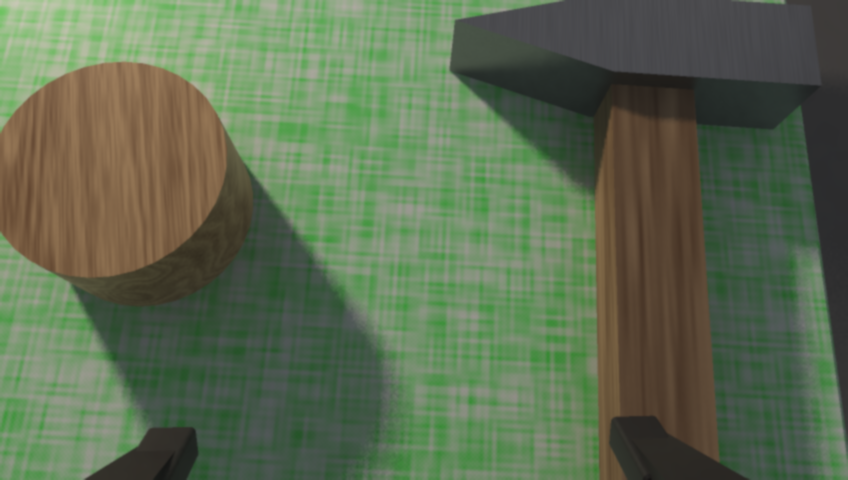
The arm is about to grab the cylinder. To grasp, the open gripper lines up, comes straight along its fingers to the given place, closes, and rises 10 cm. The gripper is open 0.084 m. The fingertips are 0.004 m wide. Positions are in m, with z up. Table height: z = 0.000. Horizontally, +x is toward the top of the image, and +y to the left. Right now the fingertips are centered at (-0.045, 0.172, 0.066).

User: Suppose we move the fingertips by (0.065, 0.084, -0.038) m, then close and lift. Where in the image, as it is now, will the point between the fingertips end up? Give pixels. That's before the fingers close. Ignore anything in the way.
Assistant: (111, 202)

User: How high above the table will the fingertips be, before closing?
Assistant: 0.028 m

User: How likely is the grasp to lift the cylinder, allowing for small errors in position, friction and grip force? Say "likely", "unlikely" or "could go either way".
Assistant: likely
